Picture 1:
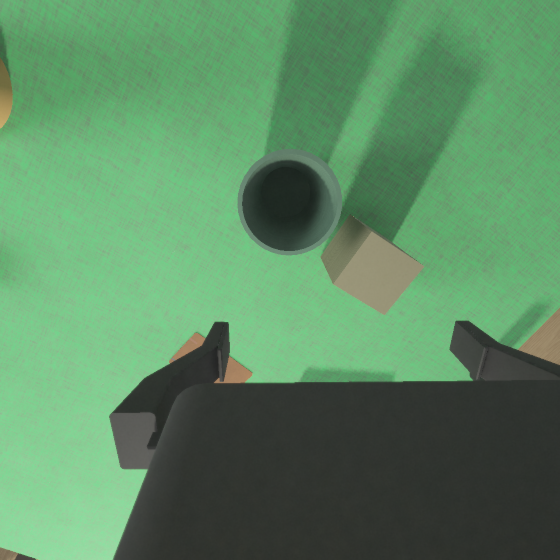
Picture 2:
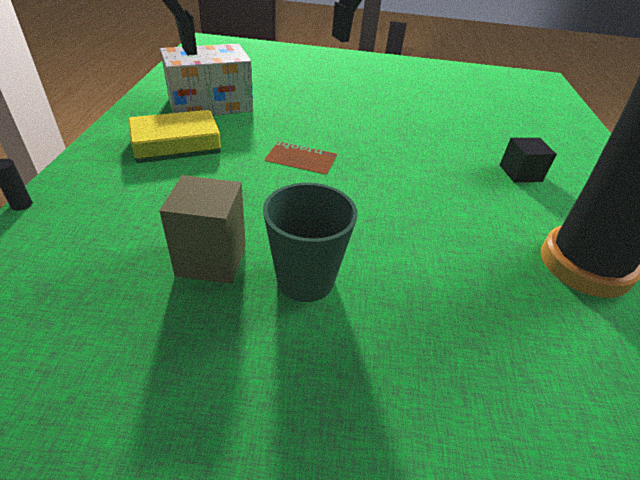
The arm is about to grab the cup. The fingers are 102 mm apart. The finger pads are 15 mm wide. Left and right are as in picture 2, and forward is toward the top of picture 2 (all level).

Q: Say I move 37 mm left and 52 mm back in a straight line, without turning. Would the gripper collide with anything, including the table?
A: No
